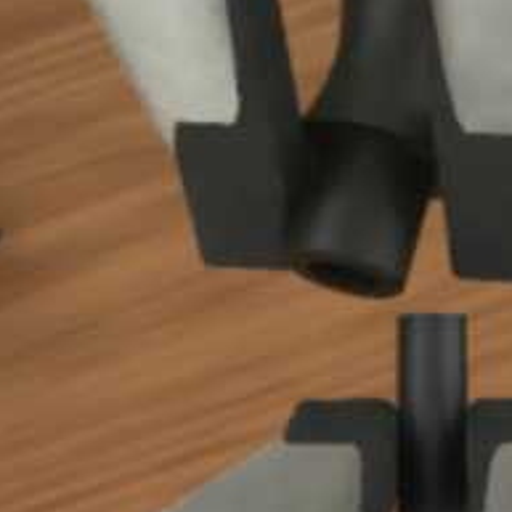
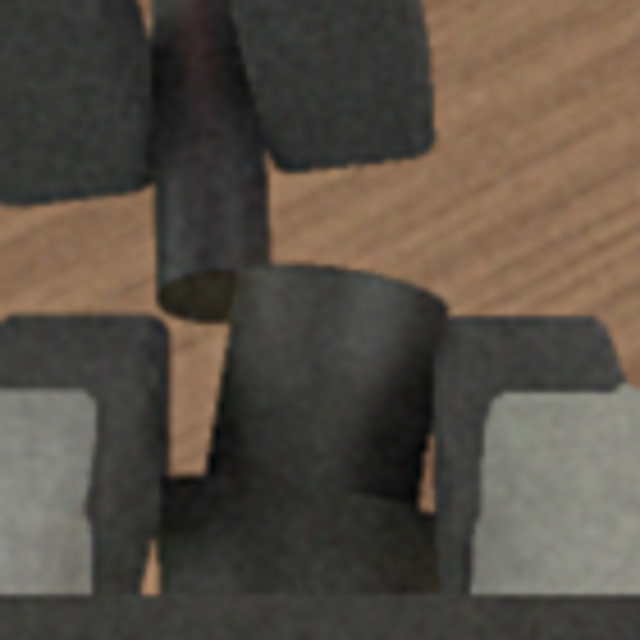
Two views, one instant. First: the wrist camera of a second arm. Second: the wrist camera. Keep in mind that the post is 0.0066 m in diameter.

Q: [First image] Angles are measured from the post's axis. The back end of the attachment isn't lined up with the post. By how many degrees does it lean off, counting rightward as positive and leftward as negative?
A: +14.9°
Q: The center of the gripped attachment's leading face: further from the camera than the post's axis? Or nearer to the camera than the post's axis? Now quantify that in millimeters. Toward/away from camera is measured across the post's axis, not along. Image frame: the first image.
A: nearer, 5 mm
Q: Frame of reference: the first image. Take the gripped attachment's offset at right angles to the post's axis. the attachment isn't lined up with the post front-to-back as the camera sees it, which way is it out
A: forward, toward the camera
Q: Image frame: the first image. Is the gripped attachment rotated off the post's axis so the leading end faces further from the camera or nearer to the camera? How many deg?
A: nearer, 13.9°
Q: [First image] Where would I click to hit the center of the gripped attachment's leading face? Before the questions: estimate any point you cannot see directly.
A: (343, 276)
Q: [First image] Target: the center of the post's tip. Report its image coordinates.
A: (432, 314)
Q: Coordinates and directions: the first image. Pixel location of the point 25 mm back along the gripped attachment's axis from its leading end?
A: (413, 37)
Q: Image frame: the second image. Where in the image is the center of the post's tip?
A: (214, 297)
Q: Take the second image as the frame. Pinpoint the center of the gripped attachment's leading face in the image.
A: (344, 287)
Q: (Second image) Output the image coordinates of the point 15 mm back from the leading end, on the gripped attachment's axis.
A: (298, 572)
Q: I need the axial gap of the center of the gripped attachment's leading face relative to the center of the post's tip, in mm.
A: 3 mm
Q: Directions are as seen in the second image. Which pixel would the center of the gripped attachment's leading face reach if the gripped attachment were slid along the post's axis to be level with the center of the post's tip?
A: (341, 233)
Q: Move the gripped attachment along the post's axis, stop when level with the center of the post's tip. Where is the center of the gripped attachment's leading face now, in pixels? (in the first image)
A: (342, 312)
